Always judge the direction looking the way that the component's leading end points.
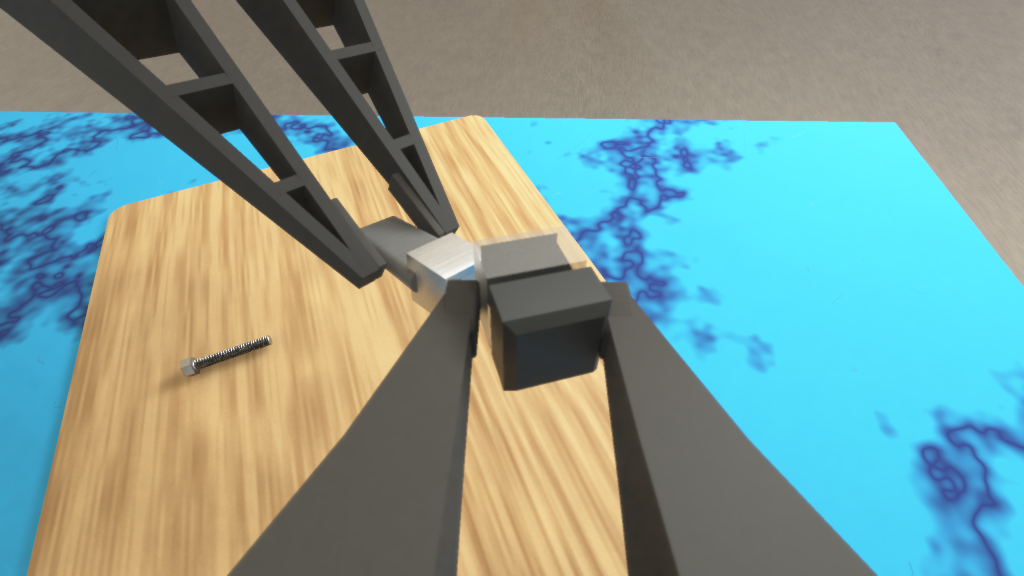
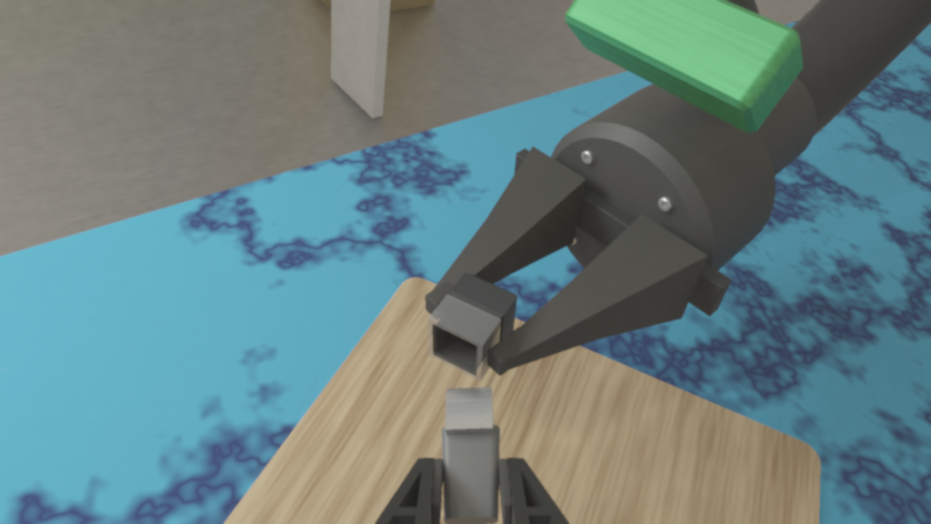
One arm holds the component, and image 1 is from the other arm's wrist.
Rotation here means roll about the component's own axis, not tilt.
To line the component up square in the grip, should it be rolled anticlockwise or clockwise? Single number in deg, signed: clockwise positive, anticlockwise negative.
+4.2
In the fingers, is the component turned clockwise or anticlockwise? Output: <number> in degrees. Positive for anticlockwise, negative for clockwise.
+4.2
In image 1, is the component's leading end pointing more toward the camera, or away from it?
toward
